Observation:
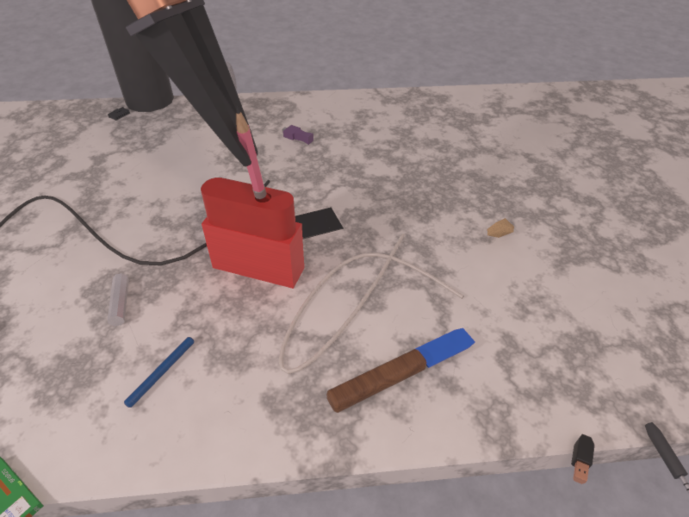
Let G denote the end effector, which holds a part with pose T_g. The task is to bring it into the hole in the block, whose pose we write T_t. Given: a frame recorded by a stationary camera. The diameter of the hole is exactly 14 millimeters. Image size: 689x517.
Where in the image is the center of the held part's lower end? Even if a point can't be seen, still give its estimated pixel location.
(260,194)
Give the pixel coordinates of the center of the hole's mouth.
(263,197)
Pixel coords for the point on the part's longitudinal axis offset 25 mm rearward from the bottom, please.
(255,175)
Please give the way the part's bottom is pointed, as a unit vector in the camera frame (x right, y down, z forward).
[0.02, 0.51, 0.86]
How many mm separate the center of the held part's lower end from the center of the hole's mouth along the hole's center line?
3.5 mm
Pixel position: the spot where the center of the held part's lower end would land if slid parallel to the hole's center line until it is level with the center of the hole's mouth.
(261,197)
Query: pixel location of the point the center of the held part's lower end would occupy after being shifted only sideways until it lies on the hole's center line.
(262,194)
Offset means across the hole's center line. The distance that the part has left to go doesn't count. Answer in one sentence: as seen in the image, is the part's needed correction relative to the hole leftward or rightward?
Its needed correction is rightward.
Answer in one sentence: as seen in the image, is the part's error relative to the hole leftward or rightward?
Its error is leftward.
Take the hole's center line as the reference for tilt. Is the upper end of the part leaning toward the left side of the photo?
Yes
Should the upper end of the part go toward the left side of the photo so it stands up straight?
No
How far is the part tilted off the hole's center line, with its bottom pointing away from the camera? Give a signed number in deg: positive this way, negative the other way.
+13.5
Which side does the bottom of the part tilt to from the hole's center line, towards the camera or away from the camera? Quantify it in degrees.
13.5° away
